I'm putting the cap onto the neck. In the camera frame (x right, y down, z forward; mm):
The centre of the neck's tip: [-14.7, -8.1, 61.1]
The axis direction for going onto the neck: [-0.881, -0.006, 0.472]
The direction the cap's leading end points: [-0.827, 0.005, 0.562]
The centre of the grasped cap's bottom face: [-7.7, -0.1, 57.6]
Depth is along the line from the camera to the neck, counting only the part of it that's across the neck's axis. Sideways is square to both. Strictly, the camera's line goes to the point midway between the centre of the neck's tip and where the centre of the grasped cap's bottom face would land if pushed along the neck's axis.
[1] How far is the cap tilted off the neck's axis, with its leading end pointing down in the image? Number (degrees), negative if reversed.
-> 1
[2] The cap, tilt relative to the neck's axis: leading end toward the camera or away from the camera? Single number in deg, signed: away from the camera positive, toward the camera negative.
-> 6
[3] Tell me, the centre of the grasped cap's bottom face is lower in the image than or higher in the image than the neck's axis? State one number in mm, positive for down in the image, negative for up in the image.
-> 8
